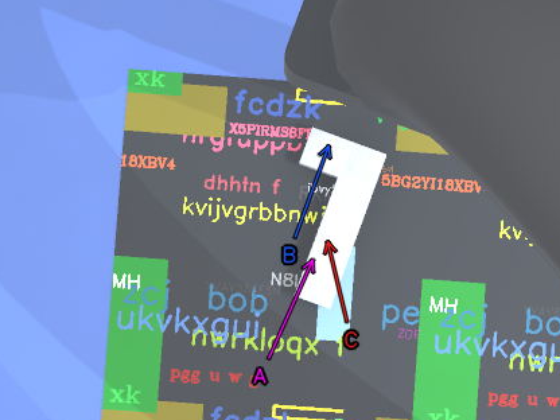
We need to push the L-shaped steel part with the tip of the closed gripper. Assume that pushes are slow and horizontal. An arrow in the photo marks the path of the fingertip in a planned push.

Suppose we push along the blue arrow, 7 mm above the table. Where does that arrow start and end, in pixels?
From [294, 237] to [328, 146]

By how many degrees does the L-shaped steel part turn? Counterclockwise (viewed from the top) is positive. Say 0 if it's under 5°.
-9
